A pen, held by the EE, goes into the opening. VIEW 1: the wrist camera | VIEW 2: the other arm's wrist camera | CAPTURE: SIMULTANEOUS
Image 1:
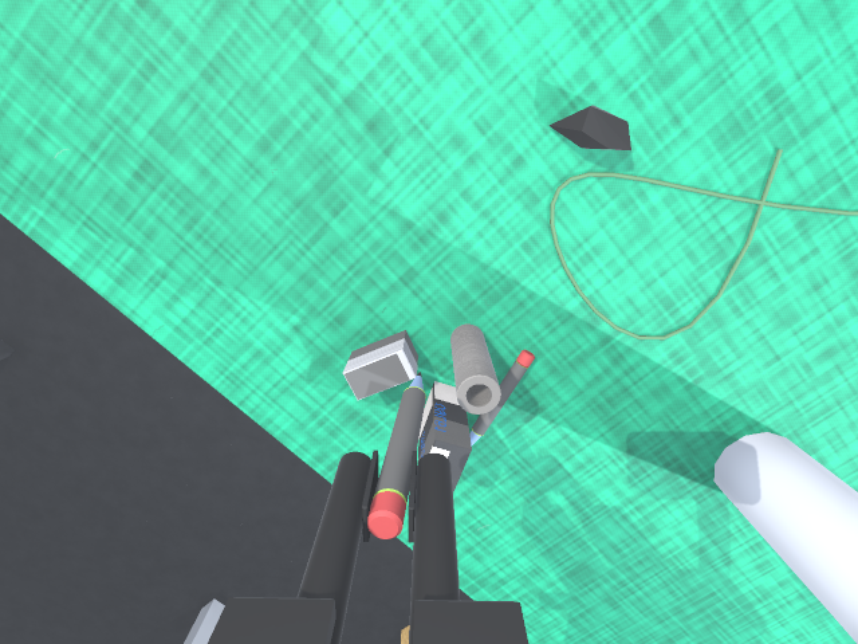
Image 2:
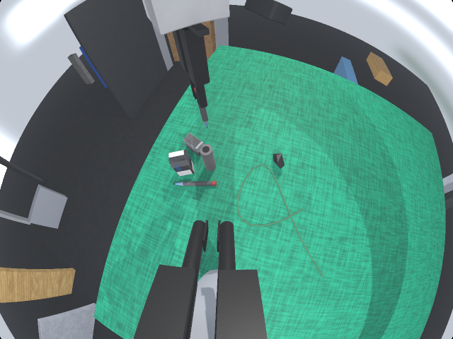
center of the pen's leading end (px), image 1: (419,372)
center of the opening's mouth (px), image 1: (479,395)
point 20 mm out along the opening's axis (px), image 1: (483,417)
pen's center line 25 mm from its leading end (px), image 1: (413,400)
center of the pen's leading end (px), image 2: (207,128)
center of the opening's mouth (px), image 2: (205,149)
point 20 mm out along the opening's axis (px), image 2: (204,143)
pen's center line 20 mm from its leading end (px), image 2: (205,120)
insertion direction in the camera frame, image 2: [0.03, 0.37, 0.93]
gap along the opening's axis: 13.2 mm
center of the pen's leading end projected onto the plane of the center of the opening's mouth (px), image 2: (208,132)
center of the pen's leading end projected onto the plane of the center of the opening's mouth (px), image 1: (420,360)
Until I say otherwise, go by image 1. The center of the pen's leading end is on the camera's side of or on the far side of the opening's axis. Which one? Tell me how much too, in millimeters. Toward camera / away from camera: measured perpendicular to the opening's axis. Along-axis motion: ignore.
21.8 mm to the camera's side
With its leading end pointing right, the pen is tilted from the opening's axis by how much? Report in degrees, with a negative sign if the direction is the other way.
+5
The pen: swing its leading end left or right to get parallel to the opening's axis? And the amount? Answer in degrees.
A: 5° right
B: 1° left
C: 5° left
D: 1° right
C
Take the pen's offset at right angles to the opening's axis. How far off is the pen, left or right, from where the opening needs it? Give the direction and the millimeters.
26.9 mm left
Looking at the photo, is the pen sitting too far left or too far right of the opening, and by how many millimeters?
Too far left, 26.9 mm
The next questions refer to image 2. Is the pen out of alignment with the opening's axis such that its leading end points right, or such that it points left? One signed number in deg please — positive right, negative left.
+1
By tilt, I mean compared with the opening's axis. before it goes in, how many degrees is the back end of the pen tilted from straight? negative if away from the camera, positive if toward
-4°
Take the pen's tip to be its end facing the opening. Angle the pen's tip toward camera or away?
away
